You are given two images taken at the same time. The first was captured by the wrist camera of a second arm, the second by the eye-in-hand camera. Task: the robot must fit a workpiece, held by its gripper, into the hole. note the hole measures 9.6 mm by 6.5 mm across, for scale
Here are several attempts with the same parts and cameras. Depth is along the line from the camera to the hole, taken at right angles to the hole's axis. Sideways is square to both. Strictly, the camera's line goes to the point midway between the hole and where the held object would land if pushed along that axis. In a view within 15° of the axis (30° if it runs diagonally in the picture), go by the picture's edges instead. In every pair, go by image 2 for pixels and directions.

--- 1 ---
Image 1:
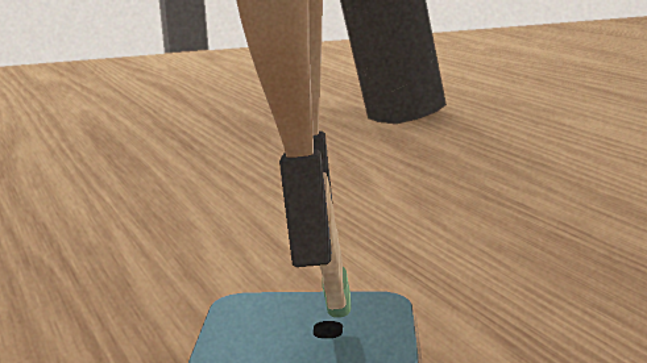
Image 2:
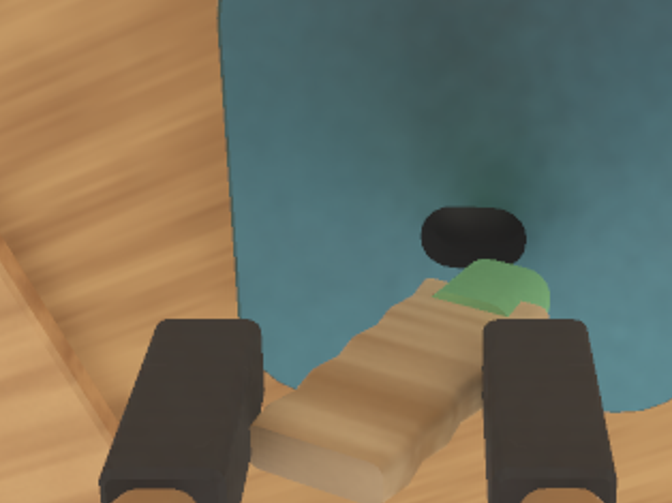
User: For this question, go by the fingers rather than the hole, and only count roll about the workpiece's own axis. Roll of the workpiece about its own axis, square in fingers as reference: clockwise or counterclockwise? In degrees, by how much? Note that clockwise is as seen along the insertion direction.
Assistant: clockwise, 2°
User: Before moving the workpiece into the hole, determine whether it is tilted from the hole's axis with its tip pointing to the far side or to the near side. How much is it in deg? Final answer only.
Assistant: far side, 5°
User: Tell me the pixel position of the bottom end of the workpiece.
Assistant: [508, 289]
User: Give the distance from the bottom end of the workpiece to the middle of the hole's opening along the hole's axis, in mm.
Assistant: 4.5 mm

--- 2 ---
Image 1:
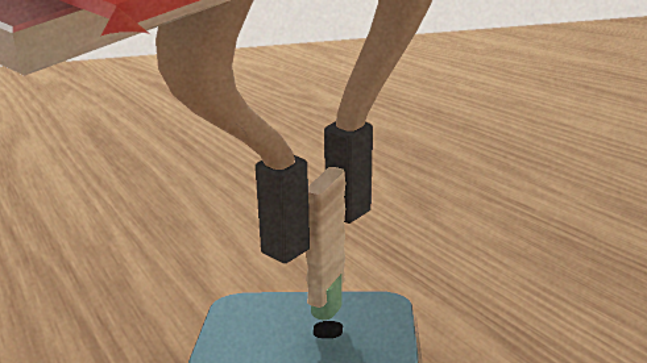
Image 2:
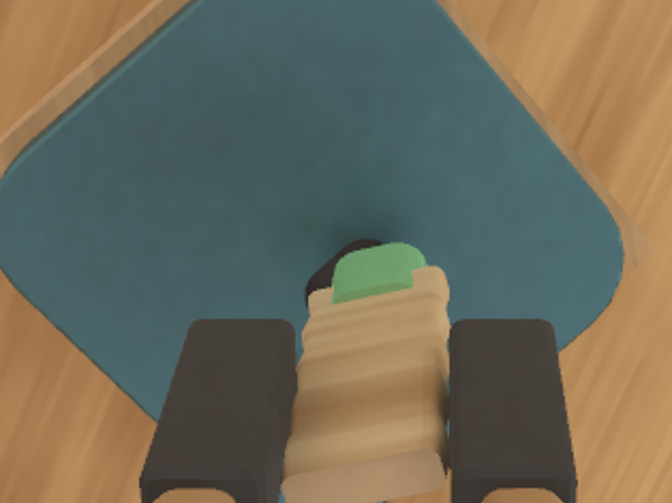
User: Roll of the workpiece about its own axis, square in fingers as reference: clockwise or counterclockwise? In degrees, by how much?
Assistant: counterclockwise, 14°
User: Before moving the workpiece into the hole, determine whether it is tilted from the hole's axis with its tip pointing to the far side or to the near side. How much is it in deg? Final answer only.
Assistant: near side, 6°
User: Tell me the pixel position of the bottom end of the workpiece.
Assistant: [380, 271]
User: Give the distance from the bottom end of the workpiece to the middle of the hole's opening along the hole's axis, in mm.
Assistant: 3.6 mm

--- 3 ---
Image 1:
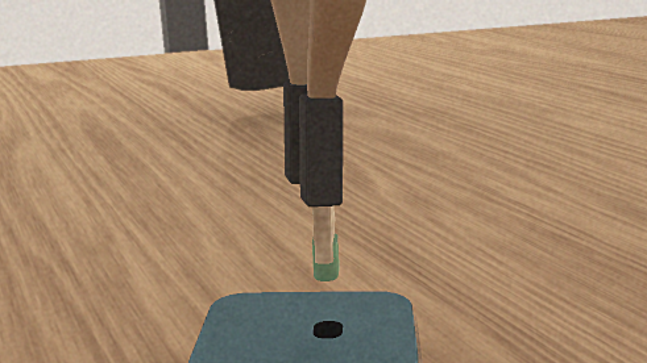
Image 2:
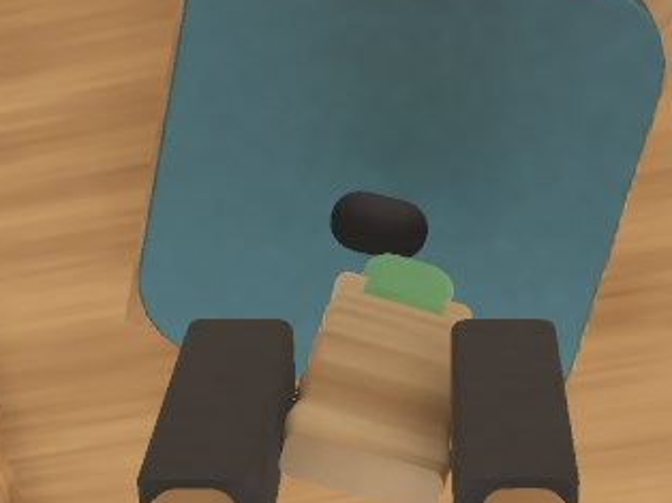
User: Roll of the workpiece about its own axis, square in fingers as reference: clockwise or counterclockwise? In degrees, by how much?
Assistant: clockwise, 16°
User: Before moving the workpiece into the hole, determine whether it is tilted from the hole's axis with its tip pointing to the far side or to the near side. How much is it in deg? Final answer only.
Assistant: far side, 1°
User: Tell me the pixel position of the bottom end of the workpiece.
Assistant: [407, 284]
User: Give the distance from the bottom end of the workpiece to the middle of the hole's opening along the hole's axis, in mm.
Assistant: 11.7 mm
